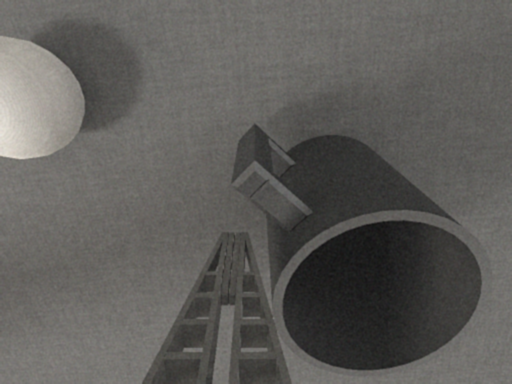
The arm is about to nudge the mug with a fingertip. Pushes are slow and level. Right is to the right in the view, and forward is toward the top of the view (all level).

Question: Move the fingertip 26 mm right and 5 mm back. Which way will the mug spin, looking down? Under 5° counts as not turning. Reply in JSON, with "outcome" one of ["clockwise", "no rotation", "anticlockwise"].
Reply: {"outcome": "no rotation"}
